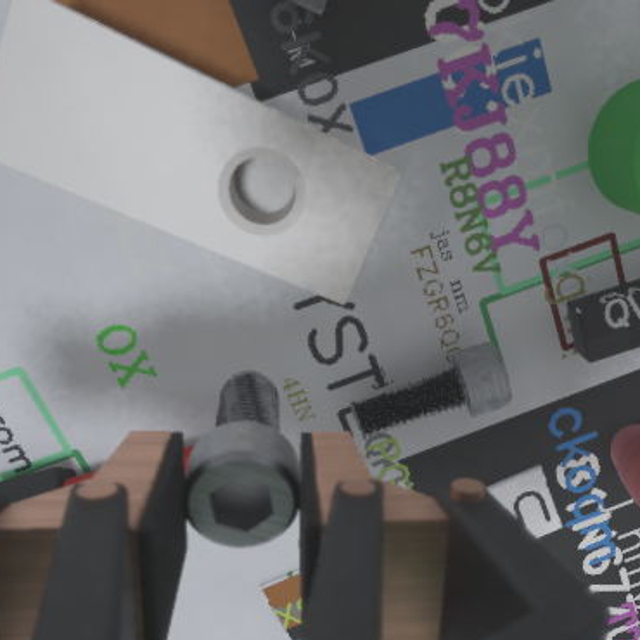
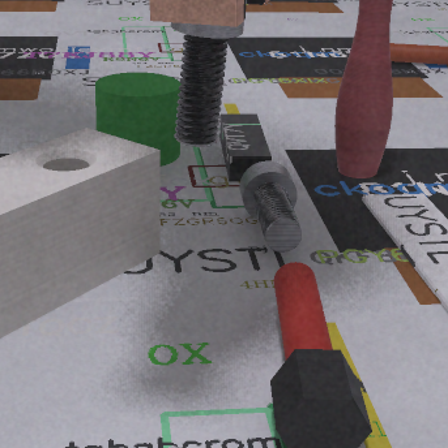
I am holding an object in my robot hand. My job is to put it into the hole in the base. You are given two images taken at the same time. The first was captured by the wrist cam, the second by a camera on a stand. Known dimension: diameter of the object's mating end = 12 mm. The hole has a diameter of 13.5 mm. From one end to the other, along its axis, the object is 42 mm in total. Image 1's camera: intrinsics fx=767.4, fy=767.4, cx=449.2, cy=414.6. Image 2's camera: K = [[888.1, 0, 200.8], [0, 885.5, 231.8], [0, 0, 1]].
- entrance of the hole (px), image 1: (262, 192)
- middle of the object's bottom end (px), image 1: (250, 396)
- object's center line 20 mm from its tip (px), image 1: (246, 441)
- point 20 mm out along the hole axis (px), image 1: (259, 204)
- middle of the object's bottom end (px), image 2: (195, 139)
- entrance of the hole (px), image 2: (66, 159)
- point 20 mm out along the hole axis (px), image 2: (63, 93)
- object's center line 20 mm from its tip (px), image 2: (203, 67)
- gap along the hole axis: 12.1 mm
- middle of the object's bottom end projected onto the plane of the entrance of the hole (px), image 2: (194, 180)
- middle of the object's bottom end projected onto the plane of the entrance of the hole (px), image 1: (252, 376)

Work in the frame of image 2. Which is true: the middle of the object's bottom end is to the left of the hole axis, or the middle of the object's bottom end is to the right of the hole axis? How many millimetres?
36.3 mm right

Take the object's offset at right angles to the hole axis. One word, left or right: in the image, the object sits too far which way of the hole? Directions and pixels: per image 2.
right

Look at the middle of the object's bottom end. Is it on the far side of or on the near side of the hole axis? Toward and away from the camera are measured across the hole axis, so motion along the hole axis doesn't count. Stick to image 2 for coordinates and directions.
near side

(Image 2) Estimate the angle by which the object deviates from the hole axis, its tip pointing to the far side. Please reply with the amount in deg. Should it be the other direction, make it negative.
+1

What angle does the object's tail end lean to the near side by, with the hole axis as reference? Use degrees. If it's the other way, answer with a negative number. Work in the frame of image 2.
+1

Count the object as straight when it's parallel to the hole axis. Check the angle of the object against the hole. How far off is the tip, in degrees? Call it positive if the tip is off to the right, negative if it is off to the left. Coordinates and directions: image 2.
-4°

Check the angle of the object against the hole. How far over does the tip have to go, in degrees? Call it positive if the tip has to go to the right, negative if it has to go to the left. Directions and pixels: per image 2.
+4°
